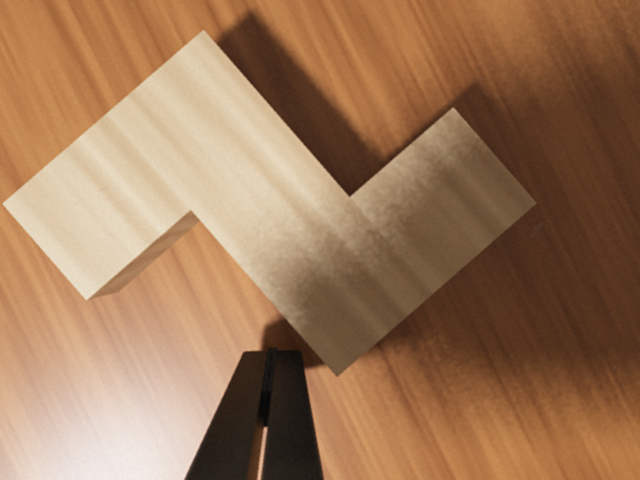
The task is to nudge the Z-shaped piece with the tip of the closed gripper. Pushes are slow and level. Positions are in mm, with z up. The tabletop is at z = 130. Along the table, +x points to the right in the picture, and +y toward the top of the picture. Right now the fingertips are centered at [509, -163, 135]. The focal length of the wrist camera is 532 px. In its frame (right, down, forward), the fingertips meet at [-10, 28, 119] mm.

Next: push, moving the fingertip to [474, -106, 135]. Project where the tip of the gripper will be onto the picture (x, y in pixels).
[121, 107]

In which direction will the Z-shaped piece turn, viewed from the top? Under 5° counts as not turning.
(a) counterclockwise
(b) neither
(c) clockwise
c

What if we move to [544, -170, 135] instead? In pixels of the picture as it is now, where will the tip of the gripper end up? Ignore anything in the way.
[432, 395]

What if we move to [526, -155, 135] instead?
[351, 326]
